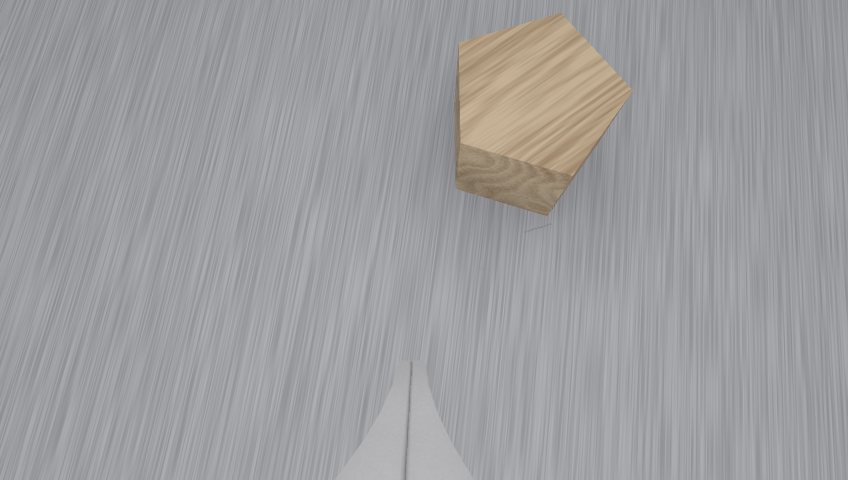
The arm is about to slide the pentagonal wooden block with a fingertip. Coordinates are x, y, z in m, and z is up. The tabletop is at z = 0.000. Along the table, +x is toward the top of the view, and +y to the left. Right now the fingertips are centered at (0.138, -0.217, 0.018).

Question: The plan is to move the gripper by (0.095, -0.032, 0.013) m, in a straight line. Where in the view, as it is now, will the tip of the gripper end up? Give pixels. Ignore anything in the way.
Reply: (520, 36)

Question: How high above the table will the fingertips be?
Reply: 0.031 m

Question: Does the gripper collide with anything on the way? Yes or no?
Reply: Yes

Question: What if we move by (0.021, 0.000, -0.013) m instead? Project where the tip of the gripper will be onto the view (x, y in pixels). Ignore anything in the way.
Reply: (413, 297)

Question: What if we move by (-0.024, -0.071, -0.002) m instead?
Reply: (676, 456)

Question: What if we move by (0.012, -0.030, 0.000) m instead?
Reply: (517, 320)

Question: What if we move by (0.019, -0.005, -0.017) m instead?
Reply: (430, 305)

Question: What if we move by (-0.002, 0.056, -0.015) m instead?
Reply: (228, 375)
